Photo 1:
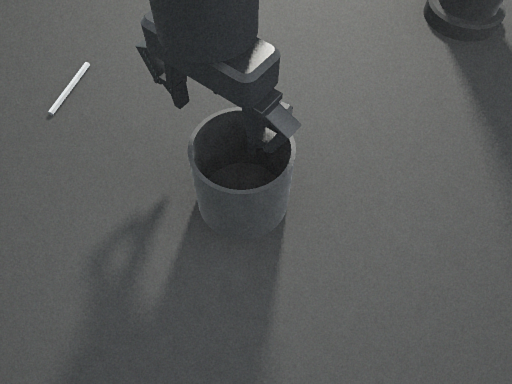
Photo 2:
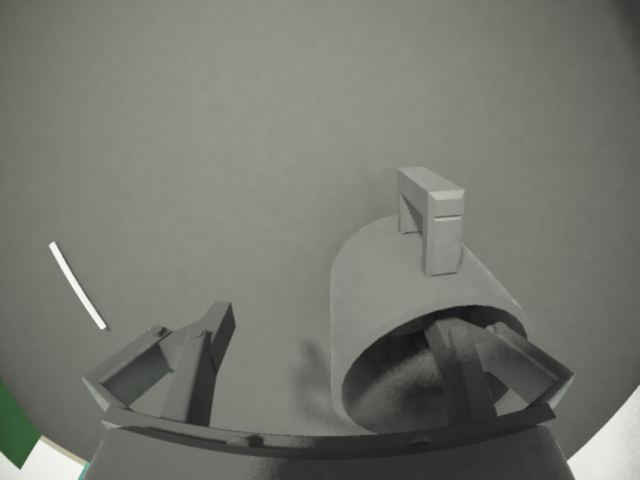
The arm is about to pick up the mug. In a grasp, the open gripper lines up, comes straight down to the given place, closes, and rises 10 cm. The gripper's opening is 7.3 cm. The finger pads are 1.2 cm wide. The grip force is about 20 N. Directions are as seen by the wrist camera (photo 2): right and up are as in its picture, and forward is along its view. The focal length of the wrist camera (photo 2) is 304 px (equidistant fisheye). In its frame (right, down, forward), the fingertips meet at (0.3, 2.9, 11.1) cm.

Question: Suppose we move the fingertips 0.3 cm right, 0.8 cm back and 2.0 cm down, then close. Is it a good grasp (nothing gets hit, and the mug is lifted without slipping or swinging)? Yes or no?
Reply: Yes

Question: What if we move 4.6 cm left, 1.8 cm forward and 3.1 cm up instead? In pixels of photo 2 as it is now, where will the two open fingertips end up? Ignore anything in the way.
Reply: (152, 235) and (304, 232)

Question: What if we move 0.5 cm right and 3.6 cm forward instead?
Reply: (263, 298) and (409, 296)
